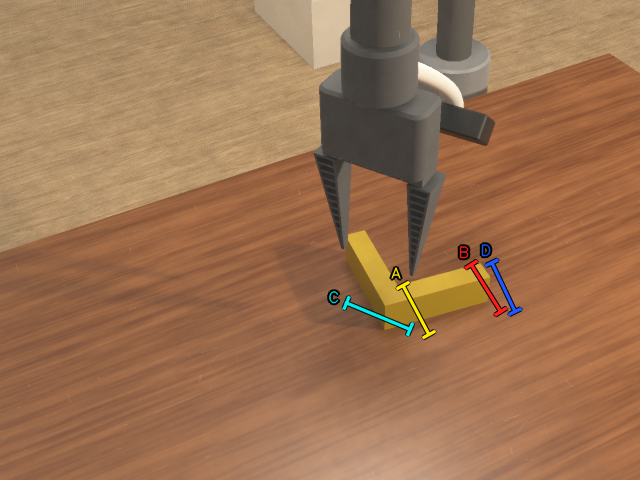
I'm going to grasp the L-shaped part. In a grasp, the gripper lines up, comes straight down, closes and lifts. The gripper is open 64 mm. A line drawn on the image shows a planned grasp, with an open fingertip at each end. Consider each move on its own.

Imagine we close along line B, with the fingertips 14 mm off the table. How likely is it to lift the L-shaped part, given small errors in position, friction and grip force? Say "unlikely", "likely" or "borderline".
likely

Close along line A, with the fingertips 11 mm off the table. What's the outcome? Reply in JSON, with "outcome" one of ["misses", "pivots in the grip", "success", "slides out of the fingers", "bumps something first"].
{"outcome": "success"}
